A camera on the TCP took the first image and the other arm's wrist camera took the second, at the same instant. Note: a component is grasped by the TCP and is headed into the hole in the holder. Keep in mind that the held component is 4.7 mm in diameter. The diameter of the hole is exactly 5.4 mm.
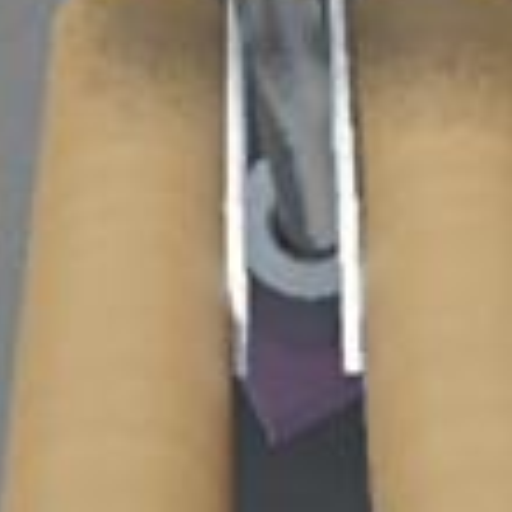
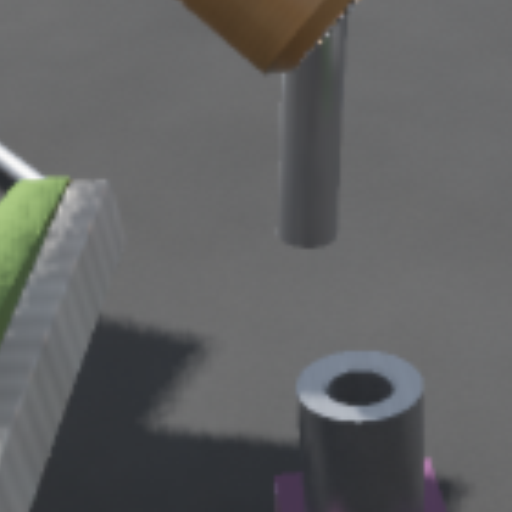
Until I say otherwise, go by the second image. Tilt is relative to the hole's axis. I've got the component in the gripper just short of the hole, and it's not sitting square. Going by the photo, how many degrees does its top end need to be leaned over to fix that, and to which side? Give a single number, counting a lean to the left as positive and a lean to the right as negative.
4°
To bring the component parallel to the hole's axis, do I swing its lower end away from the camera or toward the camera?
away
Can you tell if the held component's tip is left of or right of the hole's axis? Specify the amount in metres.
left, 0.0038 m
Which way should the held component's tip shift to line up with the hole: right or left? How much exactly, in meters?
right, 0.0038 m
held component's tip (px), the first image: (316, 212)
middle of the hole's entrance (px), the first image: (310, 218)
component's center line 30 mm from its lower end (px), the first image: (277, 15)
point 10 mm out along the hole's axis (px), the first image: (309, 169)
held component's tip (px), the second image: (307, 234)
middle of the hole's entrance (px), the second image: (359, 384)
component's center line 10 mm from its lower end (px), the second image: (311, 115)
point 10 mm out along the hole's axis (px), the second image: (356, 278)
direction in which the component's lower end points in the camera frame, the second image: [-0.11, 0.91, 0.40]
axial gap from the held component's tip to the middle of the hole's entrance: 0.0135 m
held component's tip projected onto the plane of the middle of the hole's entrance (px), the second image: (313, 379)
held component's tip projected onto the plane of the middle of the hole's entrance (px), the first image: (317, 277)
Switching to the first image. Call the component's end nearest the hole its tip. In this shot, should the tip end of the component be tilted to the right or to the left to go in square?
It should be tilted to the left.
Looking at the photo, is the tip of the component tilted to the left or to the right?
To the right.
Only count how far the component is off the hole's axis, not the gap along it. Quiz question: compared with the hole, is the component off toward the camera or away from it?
Toward it
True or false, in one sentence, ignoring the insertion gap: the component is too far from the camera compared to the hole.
False, it is not too far from the camera.
